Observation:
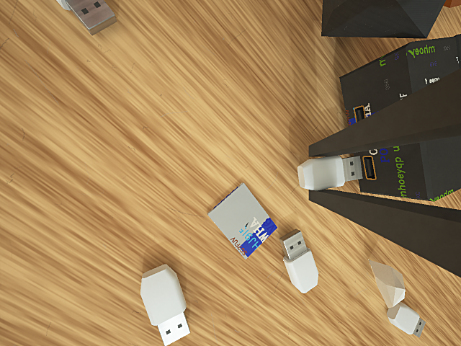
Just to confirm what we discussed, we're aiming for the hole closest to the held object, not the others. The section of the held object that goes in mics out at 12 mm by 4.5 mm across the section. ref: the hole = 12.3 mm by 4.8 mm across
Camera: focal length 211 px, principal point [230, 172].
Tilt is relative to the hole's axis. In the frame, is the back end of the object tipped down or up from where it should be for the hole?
up
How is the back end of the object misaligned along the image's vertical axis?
Tilted up
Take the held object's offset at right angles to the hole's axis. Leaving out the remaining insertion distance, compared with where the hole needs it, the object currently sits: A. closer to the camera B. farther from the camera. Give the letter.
A
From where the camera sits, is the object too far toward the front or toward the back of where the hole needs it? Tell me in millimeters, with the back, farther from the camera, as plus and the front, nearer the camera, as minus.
-3.3 mm
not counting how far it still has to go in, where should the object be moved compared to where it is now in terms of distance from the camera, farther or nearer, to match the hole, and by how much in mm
farther, 3.3 mm
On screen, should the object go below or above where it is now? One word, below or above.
below
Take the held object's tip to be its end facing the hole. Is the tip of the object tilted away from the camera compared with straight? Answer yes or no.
no
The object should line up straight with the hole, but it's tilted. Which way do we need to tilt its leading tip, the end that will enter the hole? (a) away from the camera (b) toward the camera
a
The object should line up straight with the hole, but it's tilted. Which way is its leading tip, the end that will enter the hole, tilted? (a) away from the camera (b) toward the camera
b
